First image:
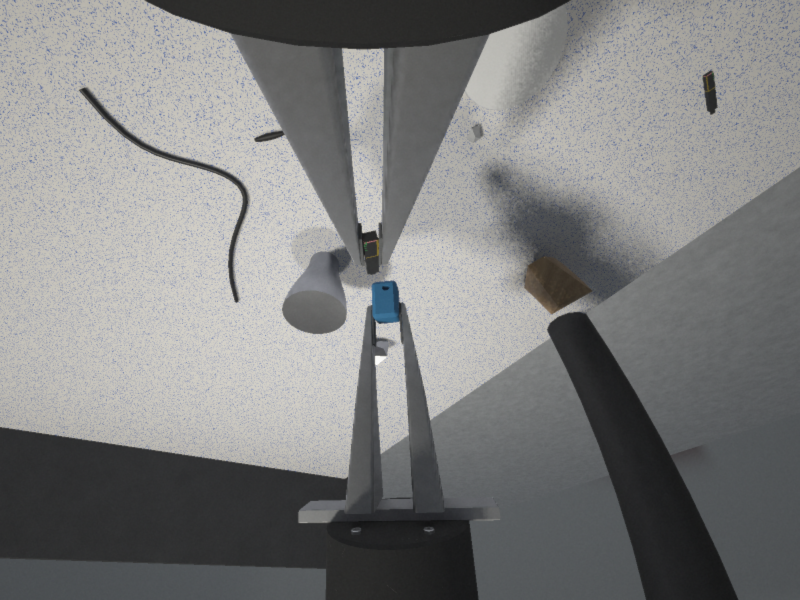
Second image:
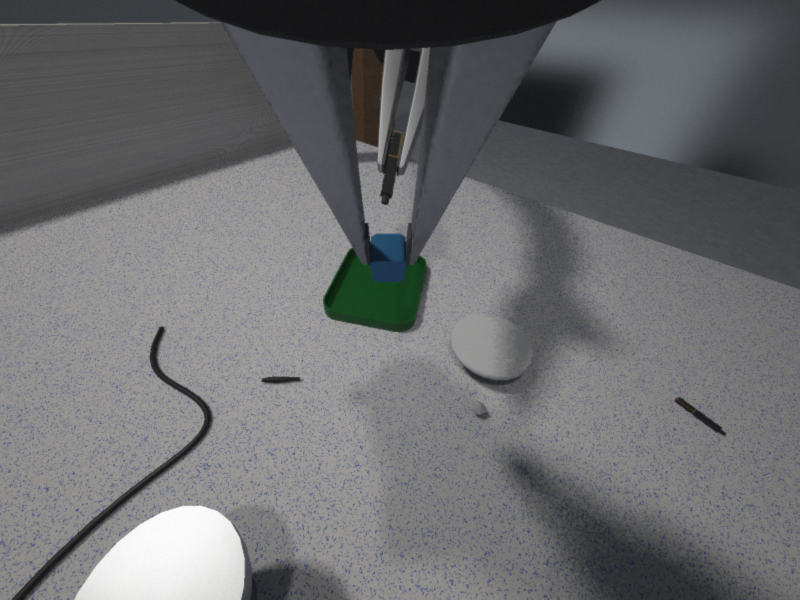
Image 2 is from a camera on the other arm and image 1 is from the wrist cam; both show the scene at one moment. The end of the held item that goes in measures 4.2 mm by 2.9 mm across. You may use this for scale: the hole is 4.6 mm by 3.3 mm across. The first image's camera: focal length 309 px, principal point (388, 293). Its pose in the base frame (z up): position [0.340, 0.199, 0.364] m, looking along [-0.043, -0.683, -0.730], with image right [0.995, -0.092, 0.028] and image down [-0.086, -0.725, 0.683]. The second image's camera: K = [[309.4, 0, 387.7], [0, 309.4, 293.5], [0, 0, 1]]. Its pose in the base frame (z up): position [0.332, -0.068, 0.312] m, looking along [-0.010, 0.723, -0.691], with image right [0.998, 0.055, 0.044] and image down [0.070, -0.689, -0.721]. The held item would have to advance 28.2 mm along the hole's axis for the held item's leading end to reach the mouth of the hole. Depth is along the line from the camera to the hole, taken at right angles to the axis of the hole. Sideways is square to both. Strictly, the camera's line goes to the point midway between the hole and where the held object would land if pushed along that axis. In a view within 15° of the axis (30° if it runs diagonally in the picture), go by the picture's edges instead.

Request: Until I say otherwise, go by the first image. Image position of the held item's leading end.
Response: (372, 272)
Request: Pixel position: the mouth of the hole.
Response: (385, 287)
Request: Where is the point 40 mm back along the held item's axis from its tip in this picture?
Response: (370, 242)
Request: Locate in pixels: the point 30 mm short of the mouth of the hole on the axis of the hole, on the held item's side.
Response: (377, 268)
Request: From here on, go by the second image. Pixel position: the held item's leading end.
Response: (384, 203)
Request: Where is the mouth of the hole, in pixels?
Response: (390, 249)
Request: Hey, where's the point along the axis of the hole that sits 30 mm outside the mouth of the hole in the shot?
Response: (390, 201)
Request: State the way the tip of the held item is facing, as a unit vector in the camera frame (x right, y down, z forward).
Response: [-0.16, 0.96, -0.24]
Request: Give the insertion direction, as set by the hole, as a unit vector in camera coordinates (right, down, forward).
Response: [0.00, 0.94, -0.33]
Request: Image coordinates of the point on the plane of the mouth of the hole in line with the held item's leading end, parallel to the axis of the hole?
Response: (384, 248)
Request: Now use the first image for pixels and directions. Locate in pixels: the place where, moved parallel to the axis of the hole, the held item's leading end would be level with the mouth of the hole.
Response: (380, 289)
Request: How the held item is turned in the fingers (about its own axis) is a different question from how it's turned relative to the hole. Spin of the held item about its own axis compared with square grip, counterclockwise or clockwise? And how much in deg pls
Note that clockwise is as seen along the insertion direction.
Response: Unclear from this view: probably between 16° clockwise and 22° counterclockwise. I'd look again from closer, or from another side.
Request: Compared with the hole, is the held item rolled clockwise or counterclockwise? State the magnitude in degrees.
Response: Unclear from this view: somewhere between 1° counterclockwise and 40° counterclockwise. A closer look or another angle would help.
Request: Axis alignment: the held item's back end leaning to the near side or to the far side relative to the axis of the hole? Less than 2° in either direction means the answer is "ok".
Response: Near side
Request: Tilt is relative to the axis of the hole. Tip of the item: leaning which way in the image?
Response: Left
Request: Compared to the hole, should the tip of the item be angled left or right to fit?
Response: Right.
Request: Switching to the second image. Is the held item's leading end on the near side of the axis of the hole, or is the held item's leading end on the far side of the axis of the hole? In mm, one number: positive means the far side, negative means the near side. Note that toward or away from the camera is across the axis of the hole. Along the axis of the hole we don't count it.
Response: -1.0
